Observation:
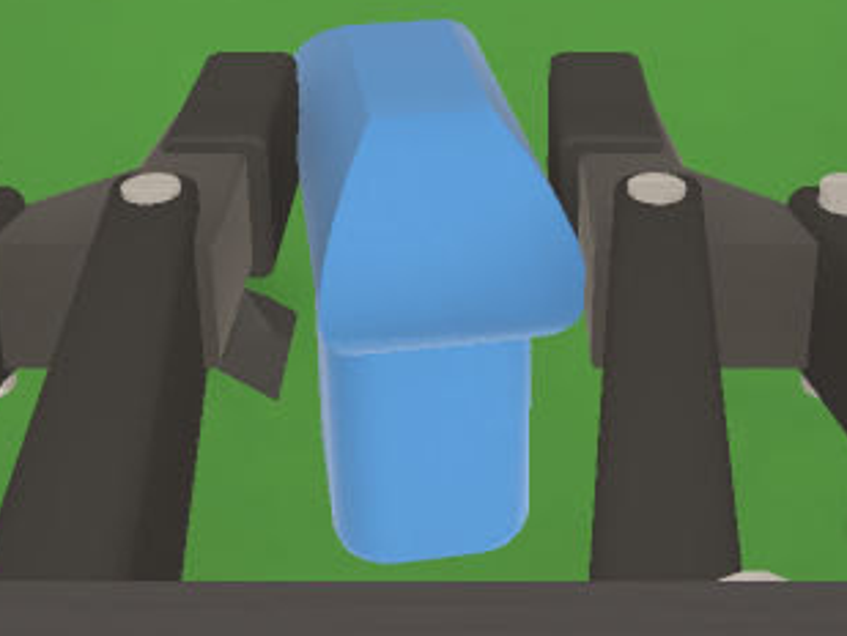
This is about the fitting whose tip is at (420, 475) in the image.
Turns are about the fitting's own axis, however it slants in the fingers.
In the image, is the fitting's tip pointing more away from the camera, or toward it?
Away

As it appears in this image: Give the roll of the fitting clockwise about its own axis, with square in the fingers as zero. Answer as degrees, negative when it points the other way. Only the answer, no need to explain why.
-10
